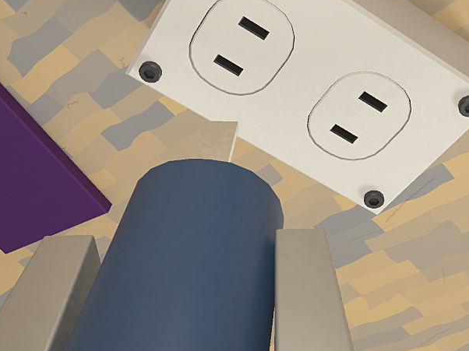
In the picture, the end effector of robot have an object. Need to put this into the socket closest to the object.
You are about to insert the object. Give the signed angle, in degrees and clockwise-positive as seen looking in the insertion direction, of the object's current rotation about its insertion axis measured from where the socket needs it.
-34.5°

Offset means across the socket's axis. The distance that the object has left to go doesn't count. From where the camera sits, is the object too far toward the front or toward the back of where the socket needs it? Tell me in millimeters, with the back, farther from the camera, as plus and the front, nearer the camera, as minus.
-1.7 mm

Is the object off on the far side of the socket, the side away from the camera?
No

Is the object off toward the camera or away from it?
toward

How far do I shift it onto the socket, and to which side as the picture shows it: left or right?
3.3 mm to the left
